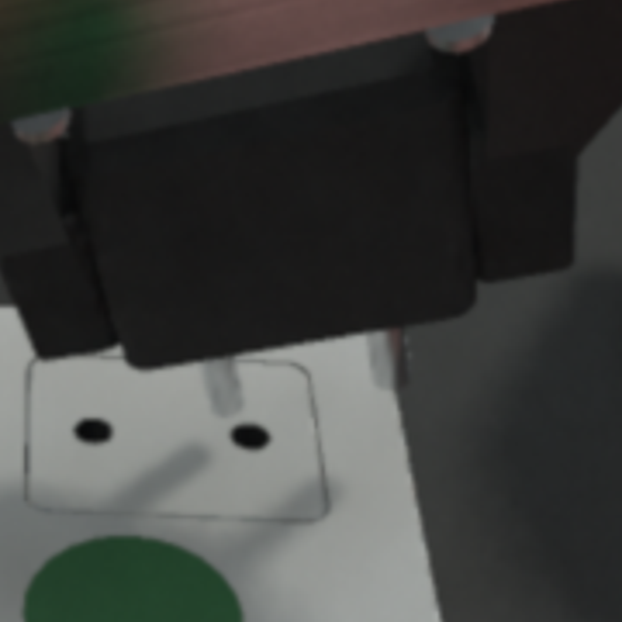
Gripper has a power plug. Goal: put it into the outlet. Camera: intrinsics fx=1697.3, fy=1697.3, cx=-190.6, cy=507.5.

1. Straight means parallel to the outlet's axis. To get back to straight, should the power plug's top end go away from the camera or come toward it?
Away
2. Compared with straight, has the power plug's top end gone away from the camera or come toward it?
Toward
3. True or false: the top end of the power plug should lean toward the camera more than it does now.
False
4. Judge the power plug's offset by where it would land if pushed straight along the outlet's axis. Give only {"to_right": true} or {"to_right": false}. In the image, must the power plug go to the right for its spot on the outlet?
{"to_right": false}
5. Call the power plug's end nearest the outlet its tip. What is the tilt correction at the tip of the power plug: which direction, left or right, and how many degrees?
Left, 15°
